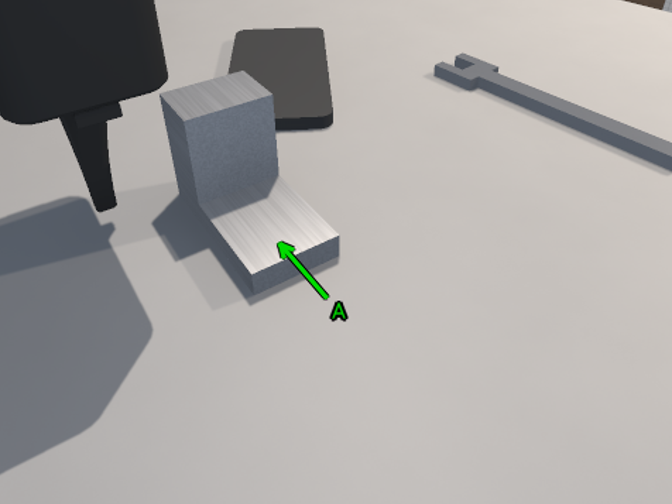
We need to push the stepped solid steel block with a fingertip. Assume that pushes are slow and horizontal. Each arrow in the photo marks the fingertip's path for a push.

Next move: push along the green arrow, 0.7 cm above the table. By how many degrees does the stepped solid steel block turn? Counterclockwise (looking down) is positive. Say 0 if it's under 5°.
0
